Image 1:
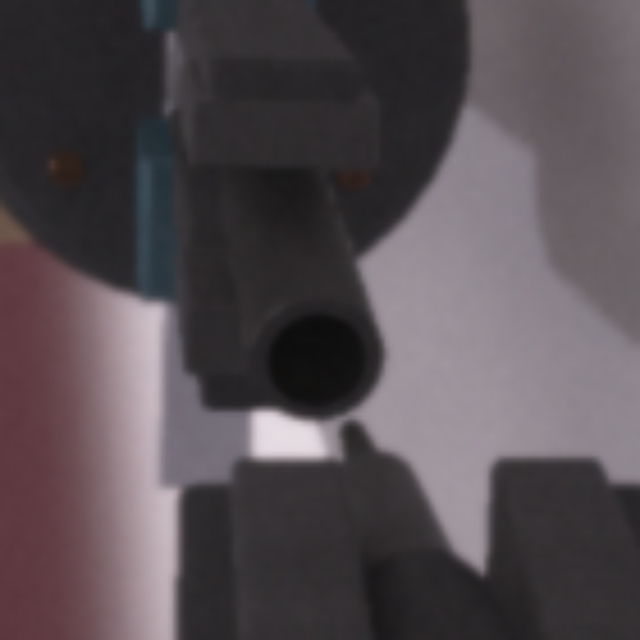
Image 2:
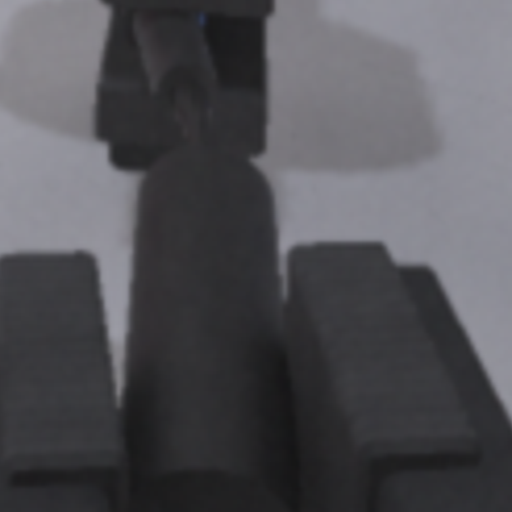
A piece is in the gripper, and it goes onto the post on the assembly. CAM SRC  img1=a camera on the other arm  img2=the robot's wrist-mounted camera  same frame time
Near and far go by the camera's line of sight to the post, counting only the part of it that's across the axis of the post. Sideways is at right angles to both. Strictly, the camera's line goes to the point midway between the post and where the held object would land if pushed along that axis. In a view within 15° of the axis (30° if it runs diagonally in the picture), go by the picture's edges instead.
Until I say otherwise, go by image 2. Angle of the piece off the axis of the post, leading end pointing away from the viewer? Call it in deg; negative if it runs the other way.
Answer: 3

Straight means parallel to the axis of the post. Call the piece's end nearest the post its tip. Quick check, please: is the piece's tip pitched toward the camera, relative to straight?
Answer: No

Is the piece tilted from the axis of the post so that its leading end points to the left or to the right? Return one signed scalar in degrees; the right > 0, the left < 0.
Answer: 9

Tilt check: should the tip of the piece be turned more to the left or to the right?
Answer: left

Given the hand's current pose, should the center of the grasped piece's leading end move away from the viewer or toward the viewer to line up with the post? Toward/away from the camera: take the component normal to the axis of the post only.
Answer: Away

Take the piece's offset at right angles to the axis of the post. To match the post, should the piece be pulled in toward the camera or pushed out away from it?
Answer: Pushed out
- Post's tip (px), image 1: (352, 432)
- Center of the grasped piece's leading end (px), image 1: (316, 360)
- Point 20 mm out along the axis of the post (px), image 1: (315, 334)
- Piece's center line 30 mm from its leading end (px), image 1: (275, 197)
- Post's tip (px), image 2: (205, 153)
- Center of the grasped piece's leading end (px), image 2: (205, 205)
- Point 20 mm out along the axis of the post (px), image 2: (251, 304)
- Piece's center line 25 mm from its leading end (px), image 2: (206, 437)
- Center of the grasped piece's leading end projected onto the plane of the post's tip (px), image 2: (186, 139)
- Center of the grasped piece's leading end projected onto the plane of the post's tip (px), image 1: (334, 410)

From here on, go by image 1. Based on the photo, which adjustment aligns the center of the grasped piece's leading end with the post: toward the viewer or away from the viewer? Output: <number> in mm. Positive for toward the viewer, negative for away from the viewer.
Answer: -1.9
